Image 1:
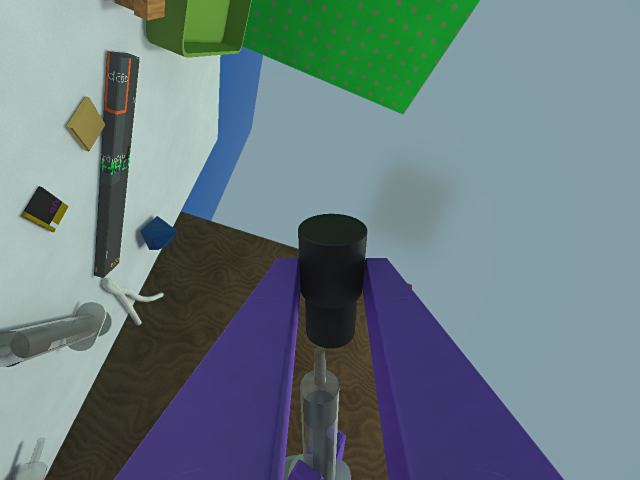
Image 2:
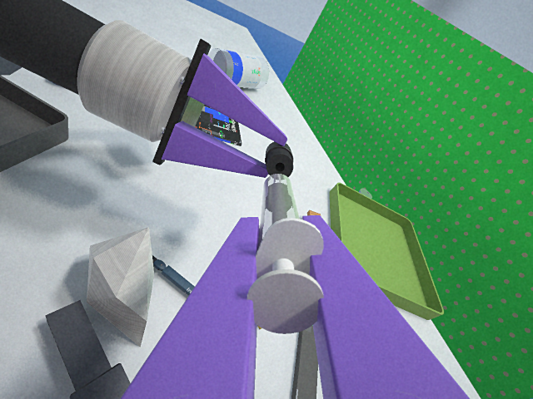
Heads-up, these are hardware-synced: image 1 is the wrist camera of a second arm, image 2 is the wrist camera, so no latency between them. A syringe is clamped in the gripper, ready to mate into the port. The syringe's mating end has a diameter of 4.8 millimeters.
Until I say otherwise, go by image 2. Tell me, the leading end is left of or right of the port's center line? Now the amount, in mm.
2.4 mm left
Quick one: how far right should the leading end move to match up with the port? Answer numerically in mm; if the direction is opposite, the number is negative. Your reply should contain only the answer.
2.4
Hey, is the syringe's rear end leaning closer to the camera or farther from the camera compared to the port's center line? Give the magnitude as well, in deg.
0°
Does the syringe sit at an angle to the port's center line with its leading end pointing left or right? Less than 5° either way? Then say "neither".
neither
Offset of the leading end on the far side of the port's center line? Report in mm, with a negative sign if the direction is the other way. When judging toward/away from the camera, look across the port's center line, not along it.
2.9
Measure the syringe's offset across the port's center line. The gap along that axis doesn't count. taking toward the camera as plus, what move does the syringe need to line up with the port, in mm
+2.9 mm
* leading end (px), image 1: [319, 350]
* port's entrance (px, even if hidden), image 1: [330, 329]
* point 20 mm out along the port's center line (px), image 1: [329, 367]
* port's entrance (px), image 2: [280, 167]
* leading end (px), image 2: [277, 176]
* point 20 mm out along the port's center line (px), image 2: [281, 176]
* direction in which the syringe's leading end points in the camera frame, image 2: [0.00, -0.37, 0.93]
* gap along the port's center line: 10.3 mm
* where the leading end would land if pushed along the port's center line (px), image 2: [276, 171]
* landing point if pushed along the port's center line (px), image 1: [319, 329]
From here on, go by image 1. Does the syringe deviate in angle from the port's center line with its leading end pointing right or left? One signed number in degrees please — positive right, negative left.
0
